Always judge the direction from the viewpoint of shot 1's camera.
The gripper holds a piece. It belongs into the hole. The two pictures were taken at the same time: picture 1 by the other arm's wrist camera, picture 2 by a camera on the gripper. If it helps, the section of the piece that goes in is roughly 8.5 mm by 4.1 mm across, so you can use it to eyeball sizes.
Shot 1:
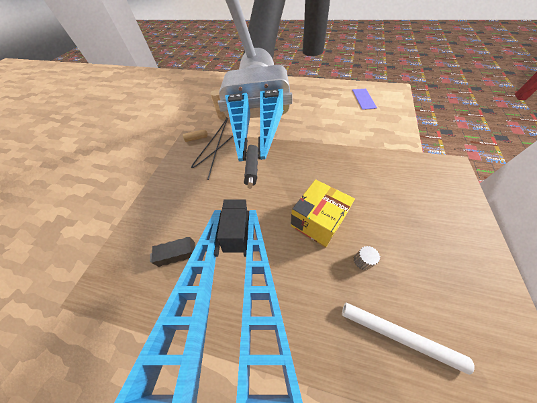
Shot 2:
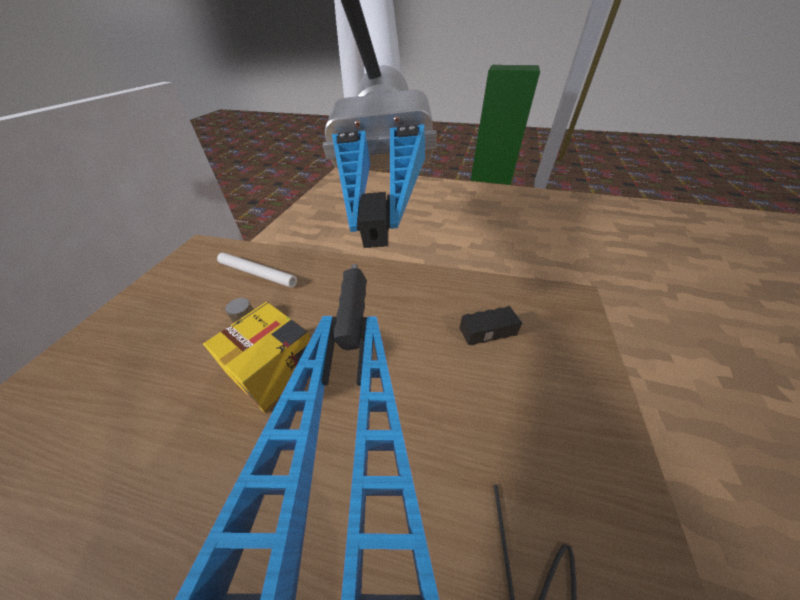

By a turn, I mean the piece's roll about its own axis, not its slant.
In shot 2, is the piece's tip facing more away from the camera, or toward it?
Away
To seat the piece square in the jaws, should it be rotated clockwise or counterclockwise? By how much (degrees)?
Counterclockwise, 19.3°
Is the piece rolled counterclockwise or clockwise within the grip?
Clockwise
